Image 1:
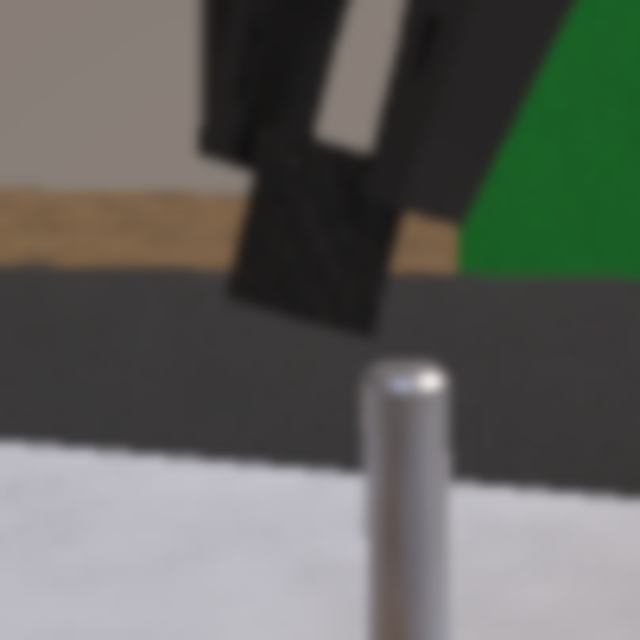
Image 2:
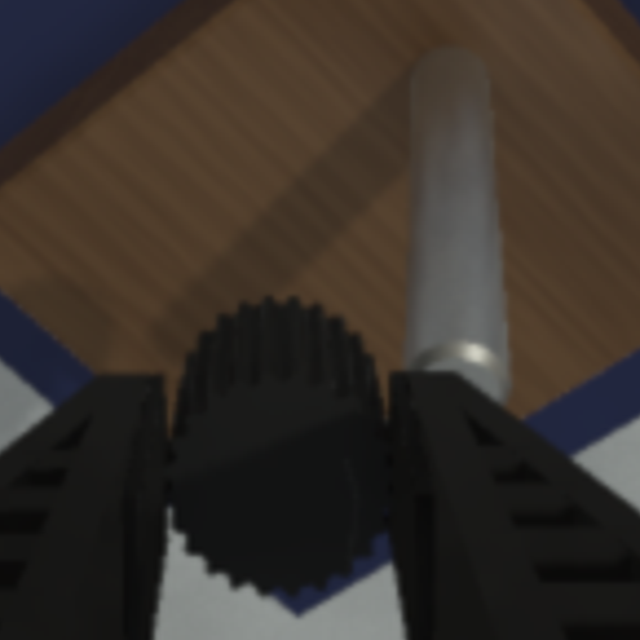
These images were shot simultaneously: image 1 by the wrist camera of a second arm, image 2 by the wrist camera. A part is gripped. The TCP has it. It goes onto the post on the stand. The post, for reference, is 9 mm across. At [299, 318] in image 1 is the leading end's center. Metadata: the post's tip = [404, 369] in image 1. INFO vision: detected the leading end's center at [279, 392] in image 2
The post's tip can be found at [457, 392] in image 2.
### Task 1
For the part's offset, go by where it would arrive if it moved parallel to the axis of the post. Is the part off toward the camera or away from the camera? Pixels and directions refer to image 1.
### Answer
away from the camera
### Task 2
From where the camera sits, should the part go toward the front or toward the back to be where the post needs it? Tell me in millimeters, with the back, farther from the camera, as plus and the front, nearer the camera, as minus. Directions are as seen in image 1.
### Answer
-10.0 mm
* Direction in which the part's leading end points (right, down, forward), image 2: [-0.01, -0.13, 0.99]
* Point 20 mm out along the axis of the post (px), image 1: [400, 171]
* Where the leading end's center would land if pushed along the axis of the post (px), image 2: [282, 369]
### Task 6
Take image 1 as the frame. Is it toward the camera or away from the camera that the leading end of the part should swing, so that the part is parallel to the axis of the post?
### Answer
Away
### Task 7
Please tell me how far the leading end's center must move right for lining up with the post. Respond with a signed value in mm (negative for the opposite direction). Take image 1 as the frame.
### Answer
10.8
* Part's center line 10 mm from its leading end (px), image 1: [321, 225]
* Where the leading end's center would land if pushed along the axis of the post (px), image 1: [300, 345]
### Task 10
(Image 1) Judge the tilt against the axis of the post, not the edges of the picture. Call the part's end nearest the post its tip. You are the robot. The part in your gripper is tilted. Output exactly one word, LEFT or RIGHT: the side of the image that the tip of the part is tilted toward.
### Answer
LEFT
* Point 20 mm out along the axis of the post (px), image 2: [461, 576]
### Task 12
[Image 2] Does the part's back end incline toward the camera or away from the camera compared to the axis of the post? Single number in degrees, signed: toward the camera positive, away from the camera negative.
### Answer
19.6
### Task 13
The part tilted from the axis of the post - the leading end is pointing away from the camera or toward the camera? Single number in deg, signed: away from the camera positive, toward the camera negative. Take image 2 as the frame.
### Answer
19.6
